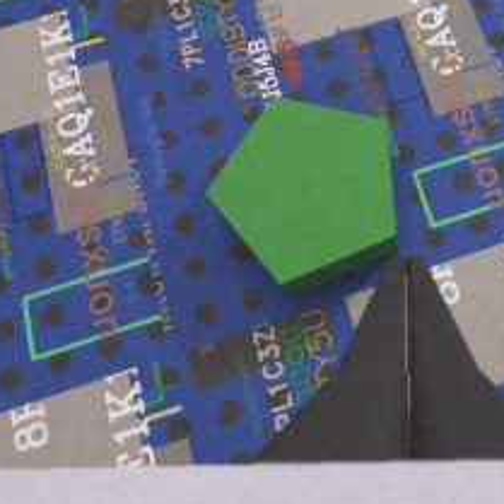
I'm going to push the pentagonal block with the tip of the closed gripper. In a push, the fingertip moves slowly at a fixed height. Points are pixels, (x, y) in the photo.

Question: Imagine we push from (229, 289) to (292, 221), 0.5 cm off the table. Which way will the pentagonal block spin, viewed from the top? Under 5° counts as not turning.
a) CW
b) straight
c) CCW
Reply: b
